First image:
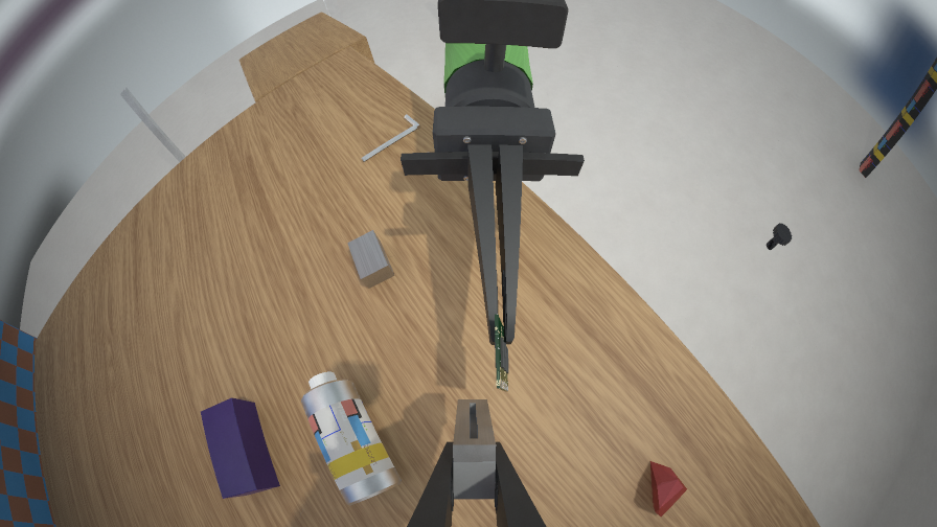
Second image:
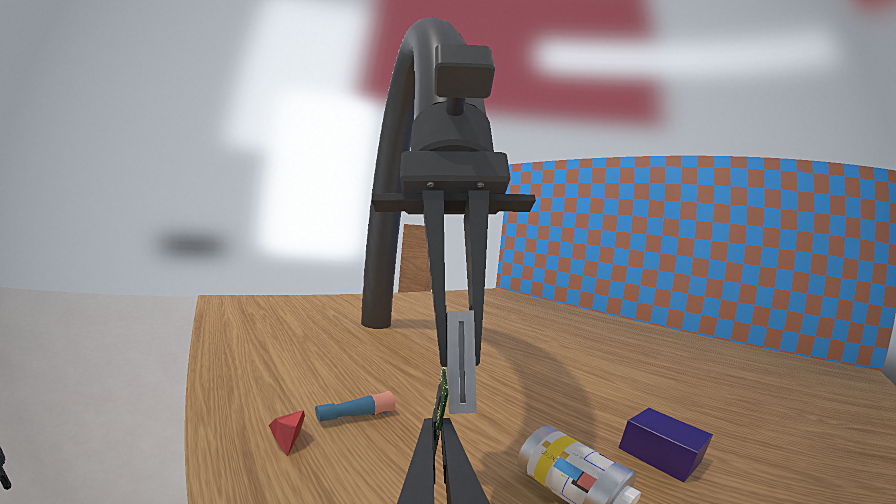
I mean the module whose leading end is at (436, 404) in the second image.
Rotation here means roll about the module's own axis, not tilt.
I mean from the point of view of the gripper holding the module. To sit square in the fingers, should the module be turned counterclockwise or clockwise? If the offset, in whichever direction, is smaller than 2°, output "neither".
counterclockwise
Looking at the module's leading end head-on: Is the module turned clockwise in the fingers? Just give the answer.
no
